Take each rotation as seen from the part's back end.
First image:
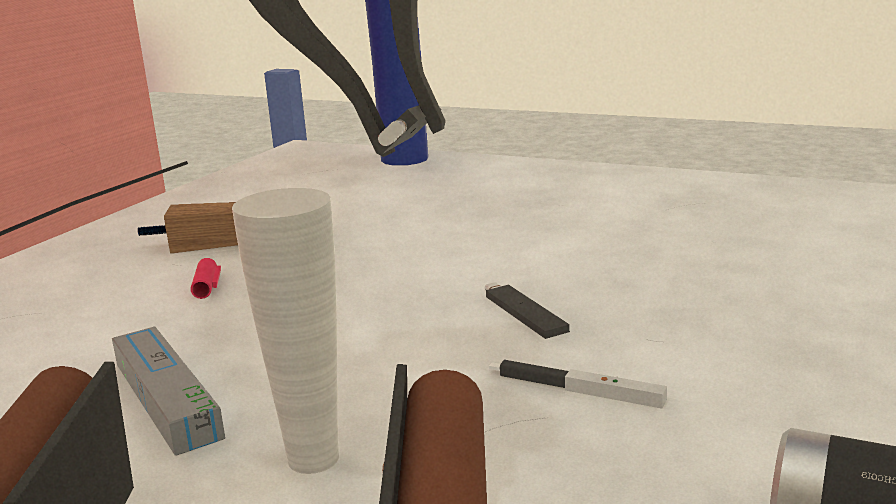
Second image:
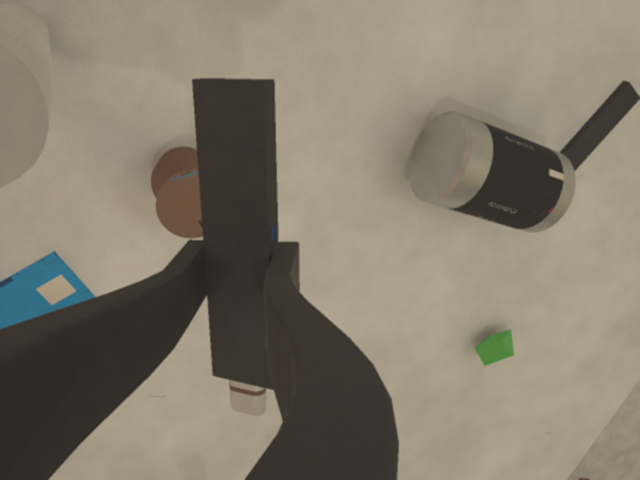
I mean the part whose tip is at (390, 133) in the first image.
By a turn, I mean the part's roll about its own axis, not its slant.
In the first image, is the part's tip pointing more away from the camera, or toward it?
toward
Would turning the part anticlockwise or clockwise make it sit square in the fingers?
anticlockwise
